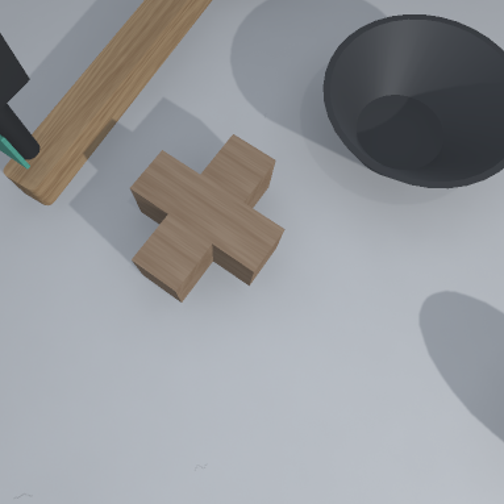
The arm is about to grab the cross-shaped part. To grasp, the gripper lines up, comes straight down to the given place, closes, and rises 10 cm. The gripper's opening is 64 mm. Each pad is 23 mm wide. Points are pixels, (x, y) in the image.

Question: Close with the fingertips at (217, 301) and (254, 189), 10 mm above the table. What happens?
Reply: A finger hits the cross-shaped part on the way in.
